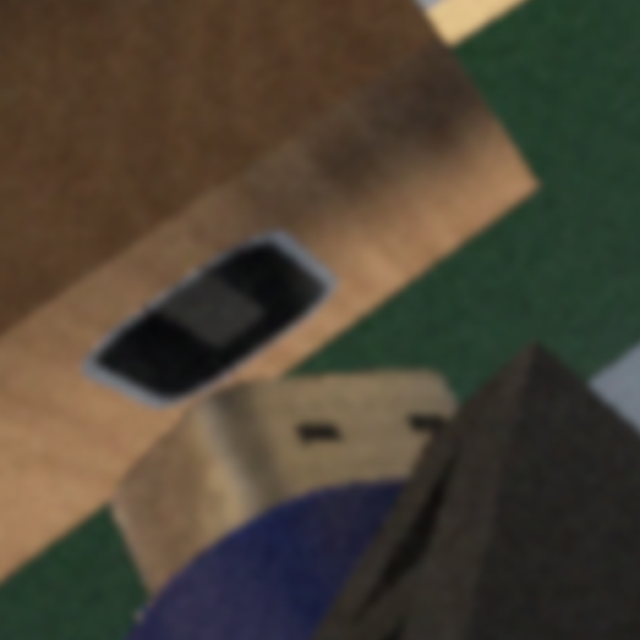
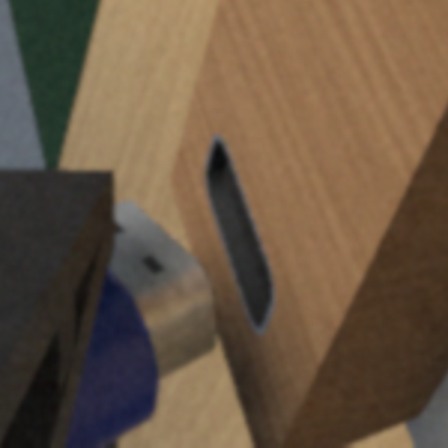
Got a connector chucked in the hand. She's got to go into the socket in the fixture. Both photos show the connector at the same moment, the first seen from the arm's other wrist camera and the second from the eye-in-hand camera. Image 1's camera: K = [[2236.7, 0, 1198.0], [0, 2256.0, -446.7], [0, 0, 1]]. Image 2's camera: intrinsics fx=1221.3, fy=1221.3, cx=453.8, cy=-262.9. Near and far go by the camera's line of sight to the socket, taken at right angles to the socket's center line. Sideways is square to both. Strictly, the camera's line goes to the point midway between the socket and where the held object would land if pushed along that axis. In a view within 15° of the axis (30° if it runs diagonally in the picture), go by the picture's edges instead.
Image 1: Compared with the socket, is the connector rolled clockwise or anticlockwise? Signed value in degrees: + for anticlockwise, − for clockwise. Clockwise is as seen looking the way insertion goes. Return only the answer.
30
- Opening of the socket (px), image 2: (237, 231)
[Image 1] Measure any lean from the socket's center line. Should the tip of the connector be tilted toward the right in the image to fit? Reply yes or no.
no
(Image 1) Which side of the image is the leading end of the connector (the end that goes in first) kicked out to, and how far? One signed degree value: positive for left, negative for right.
-4°
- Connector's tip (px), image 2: (169, 271)
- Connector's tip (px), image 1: (284, 435)
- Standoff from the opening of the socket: 6.1 mm
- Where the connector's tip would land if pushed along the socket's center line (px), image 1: (209, 315)
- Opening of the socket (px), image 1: (217, 322)
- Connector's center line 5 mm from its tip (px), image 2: (111, 301)
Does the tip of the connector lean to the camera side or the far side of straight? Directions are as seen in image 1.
It leans to the far side, by 11°.
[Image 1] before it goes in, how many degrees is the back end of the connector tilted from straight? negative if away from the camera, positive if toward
+11°
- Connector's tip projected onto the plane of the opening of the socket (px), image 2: (243, 249)
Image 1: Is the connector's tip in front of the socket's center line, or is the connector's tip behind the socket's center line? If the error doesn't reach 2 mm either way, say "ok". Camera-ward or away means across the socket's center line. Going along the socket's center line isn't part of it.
ok
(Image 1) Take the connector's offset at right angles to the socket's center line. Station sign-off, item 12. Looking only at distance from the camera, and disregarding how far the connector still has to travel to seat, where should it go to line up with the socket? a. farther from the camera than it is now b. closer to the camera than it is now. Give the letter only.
a
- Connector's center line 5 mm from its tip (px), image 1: (334, 535)
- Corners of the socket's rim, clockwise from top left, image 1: (77, 357), (260, 229), (337, 293), (179, 407)
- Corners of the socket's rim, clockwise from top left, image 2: (219, 128), (277, 290), (257, 338), (203, 179)
